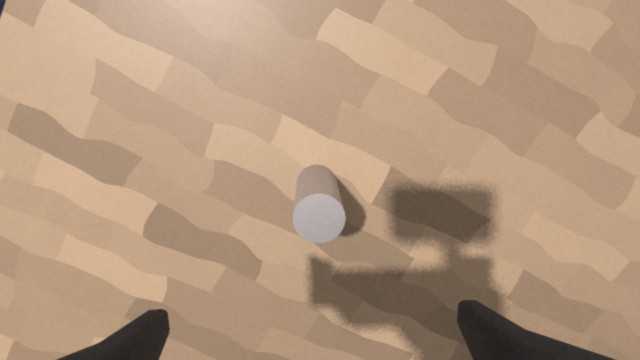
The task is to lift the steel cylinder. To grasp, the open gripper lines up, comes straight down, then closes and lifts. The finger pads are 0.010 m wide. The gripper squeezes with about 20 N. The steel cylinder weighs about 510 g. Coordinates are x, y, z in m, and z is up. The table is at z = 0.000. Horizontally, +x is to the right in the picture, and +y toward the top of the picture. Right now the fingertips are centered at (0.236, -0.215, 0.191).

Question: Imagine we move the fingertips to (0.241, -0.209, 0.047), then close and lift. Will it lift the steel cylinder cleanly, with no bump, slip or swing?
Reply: Yes

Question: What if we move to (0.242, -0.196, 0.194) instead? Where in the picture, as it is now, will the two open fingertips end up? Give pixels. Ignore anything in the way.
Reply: (177, 274) and (482, 266)

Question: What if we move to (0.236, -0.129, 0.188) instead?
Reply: (144, 57) and (478, 52)
